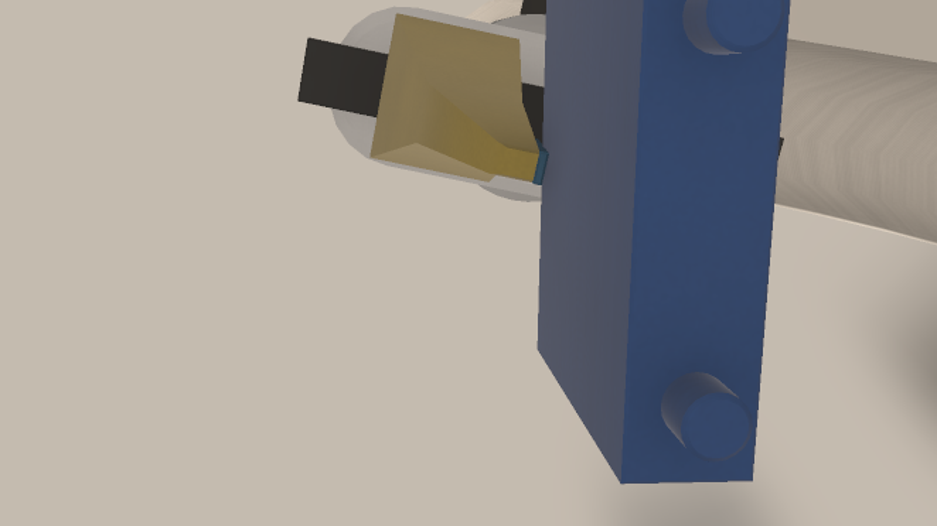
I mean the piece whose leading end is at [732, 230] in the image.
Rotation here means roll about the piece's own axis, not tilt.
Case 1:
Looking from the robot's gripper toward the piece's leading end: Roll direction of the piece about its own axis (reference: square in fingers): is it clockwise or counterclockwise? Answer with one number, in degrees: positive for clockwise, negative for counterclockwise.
+11
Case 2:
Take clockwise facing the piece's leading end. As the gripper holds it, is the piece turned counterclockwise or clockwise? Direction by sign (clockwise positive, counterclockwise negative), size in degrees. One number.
-11
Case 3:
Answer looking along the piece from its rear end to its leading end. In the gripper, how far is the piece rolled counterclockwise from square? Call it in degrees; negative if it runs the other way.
-11
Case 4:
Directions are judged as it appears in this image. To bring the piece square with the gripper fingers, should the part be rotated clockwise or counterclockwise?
clockwise
